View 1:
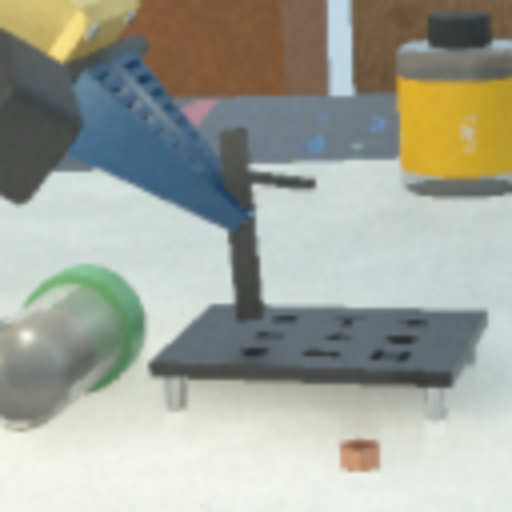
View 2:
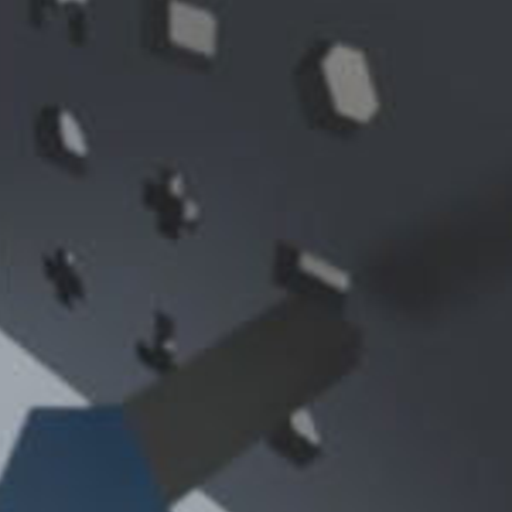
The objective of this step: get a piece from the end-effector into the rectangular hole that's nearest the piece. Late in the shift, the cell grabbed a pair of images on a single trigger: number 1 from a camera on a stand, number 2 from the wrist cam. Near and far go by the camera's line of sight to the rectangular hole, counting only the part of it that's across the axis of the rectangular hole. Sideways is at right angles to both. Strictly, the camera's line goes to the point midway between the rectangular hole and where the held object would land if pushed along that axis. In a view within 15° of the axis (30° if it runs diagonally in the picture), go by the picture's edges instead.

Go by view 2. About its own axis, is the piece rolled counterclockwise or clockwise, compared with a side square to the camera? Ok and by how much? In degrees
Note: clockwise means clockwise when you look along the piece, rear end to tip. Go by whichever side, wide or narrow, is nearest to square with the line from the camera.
Counterclockwise, 35°
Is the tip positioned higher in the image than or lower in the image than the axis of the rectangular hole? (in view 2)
Lower
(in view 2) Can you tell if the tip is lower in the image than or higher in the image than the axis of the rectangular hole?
Lower
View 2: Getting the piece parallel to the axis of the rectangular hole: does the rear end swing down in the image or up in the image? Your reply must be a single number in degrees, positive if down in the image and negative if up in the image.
-3
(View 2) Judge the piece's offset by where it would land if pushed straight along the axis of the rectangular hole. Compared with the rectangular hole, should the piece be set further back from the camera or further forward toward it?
Further back
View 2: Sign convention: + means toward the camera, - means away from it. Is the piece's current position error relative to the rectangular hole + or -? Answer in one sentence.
The error is +.
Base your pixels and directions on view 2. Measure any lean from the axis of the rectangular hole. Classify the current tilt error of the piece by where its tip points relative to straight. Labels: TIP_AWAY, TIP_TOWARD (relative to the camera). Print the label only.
TIP_AWAY
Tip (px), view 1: [250, 319]
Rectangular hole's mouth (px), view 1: [270, 335]
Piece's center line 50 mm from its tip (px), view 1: [233, 136]
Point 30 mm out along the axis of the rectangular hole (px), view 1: [266, 225]
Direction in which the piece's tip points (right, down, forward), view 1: [0.09, 1.00, 0.02]
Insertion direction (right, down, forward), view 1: [0.04, 1.00, 0.04]
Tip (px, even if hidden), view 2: [327, 326]
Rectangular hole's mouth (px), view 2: [308, 279]
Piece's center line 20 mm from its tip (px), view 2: [161, 442]
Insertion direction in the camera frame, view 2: [0.77, -0.34, 0.54]
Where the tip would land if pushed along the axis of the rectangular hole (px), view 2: [357, 308]
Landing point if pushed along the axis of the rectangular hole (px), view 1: [251, 334]
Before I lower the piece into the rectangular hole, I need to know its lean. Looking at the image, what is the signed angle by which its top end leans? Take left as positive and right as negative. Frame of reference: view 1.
3°
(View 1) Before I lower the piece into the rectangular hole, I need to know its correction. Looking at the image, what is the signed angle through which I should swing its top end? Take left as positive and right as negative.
-3°
